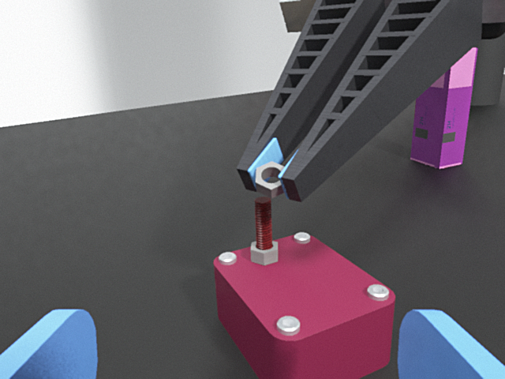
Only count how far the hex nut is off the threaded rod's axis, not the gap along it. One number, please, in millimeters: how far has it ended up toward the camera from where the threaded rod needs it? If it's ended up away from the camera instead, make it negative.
+9.3 mm
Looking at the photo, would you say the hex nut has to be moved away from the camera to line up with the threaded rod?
Yes
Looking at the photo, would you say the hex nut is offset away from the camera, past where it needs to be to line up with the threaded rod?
No
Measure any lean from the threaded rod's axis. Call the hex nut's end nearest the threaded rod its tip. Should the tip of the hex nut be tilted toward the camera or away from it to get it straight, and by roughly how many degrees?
Toward the camera, 33.7°
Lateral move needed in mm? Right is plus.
-3.2 mm
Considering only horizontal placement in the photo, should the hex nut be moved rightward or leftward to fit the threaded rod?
It should be moved leftward.
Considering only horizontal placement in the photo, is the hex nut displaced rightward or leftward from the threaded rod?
It's displaced rightward.
